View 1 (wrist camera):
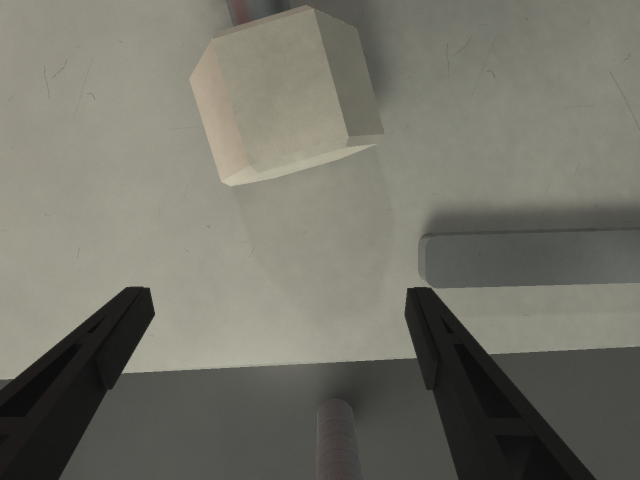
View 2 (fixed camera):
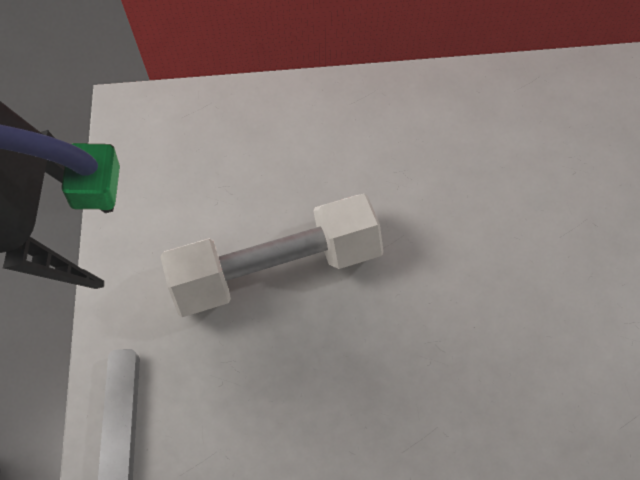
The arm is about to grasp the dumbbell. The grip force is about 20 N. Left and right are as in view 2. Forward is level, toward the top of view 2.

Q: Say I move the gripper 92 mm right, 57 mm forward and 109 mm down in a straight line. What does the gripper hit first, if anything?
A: The dumbbell
